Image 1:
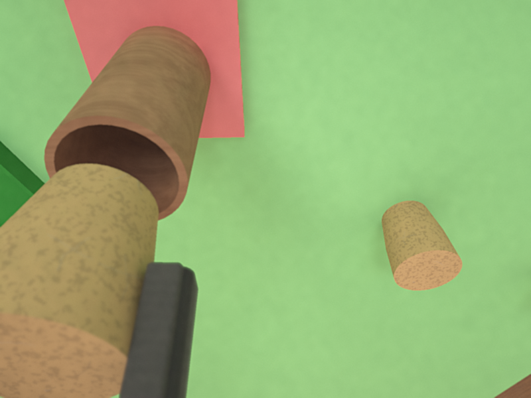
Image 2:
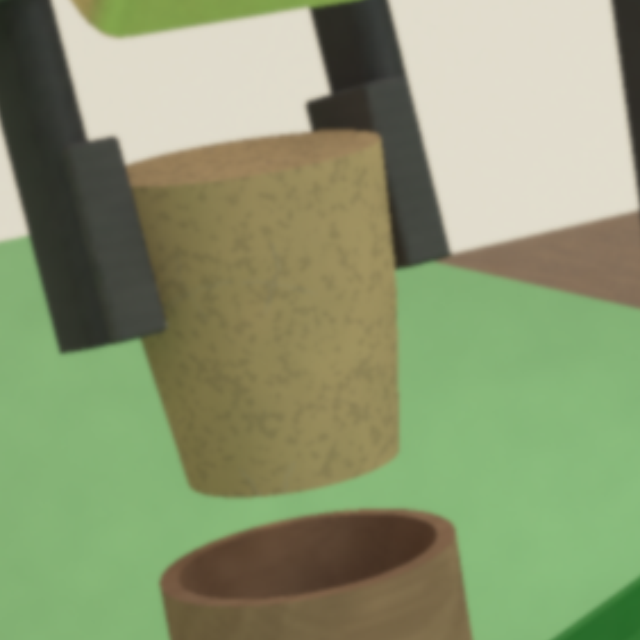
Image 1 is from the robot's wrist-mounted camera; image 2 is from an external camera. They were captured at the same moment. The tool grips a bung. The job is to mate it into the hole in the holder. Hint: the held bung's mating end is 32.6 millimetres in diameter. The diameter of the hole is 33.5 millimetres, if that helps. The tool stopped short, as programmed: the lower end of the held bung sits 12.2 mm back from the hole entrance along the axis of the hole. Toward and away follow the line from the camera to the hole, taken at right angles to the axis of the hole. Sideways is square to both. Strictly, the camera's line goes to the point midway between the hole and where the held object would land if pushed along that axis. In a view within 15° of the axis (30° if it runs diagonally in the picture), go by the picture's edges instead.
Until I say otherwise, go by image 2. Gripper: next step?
It's lined up and straight, so push it straight in.
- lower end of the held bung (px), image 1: [104, 206]
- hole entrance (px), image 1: [118, 177]
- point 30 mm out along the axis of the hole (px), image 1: [79, 262]
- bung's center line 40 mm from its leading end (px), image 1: [31, 364]
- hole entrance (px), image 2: [308, 554]
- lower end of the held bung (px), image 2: [294, 464]
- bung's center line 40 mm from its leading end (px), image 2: [243, 159]
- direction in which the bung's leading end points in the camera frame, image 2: [0.12, 0.97, 0.22]
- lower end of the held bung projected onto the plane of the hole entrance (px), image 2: [310, 554]
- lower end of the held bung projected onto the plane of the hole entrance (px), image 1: [117, 177]
